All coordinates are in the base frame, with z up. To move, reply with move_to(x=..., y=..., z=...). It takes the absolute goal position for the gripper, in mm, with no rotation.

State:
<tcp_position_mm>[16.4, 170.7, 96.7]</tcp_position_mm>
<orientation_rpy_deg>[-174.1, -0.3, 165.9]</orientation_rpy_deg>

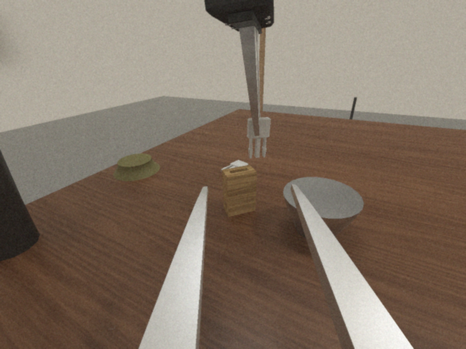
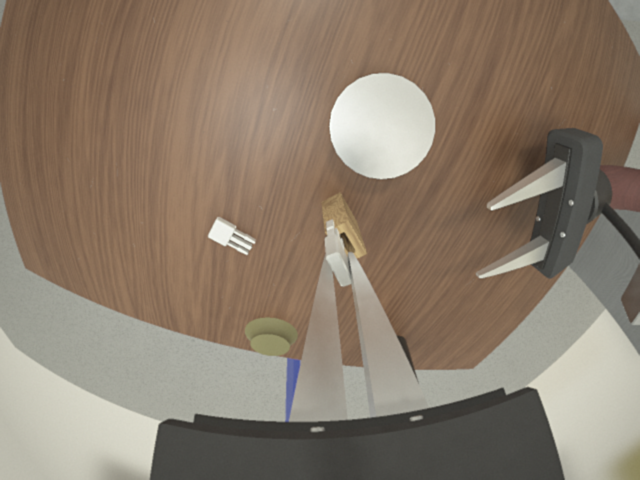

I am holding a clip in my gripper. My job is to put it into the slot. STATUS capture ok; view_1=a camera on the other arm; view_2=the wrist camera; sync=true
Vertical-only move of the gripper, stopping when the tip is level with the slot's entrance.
move_to(x=16.4, y=170.7, z=83.8)
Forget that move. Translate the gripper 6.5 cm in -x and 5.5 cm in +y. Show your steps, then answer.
Now at [16.4, 170.7, 96.7]
Move by [-65.0, 55.0, 0.0]
x: 16.4 - 65.0 = -48.6
y: 170.7 + 55.0 = 225.7
z: 96.7 + 0.0 = 96.7
So: move_to(x=-48.6, y=225.7, z=96.7)
